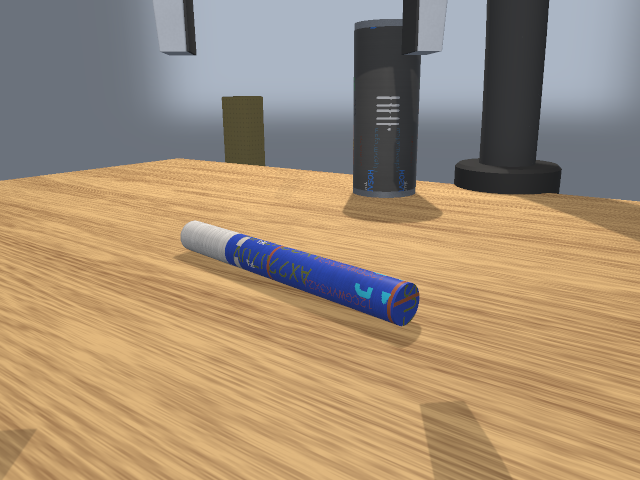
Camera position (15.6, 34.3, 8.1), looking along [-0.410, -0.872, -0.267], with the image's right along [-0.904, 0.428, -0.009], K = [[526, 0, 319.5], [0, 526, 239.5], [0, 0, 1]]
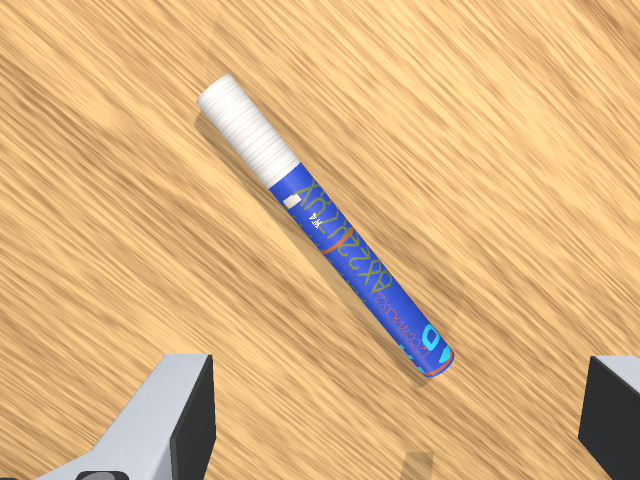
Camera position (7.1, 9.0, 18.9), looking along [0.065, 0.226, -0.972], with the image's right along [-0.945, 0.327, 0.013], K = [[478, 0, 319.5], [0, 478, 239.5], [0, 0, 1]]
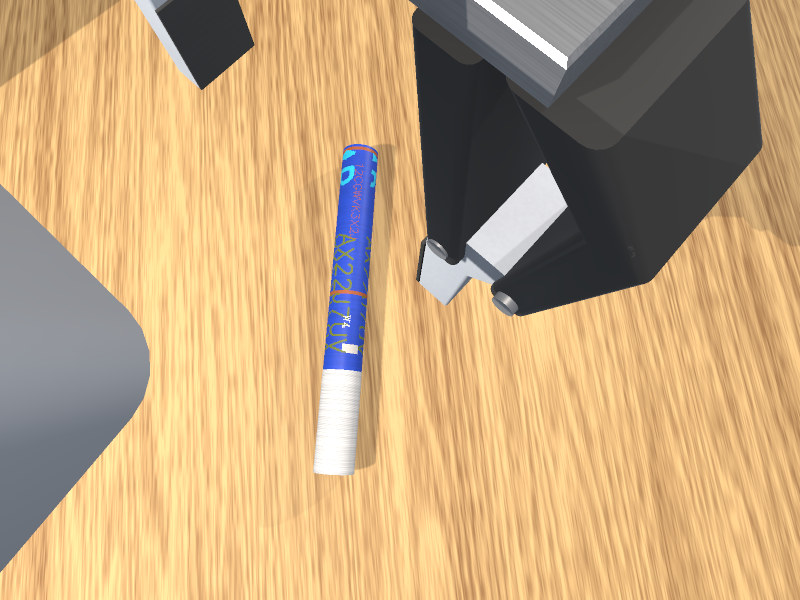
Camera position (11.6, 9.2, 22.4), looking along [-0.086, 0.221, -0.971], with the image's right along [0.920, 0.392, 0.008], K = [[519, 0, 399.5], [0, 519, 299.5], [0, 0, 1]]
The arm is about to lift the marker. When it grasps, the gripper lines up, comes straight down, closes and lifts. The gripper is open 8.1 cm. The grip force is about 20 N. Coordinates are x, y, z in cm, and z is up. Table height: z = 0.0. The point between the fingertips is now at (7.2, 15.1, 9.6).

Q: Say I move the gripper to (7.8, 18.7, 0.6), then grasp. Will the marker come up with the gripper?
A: Yes

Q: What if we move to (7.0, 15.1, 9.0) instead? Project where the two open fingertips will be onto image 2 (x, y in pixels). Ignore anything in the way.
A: (228, 379) and (576, 380)

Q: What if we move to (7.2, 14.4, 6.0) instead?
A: (230, 307) and (511, 309)

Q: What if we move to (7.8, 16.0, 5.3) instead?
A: (236, 350) and (495, 351)

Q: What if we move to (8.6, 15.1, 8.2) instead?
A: (172, 382) and (496, 383)

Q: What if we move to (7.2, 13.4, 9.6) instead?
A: (183, 327) and (566, 329)

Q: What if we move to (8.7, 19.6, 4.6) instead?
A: (251, 440) and (487, 440)
